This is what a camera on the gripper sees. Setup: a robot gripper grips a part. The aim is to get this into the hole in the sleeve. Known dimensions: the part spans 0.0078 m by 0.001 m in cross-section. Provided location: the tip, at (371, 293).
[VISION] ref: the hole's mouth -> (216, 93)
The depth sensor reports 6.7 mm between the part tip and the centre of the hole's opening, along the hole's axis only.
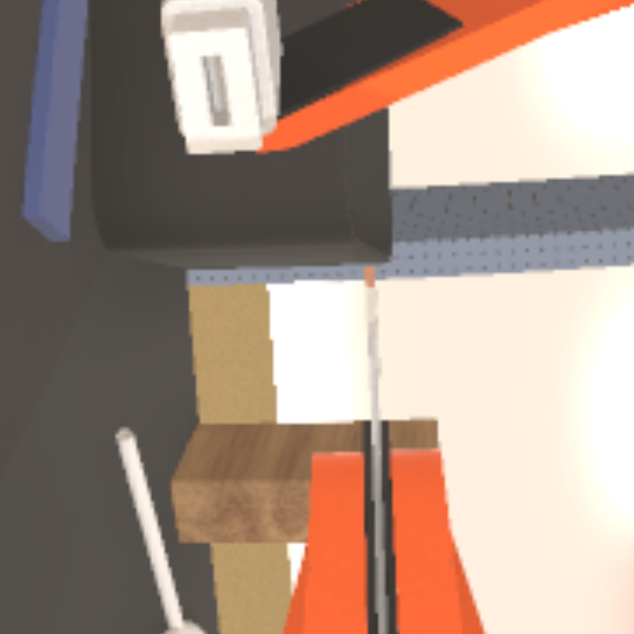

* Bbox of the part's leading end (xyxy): [364, 265, 377, 319]
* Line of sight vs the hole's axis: 29°
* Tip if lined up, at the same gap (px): (211, 124)
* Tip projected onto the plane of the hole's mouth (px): (369, 258)

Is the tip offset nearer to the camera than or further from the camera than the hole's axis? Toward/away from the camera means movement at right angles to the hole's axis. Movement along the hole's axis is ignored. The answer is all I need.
Further

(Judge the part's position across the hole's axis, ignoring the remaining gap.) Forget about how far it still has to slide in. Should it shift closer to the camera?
Yes
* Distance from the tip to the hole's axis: 27.9 mm
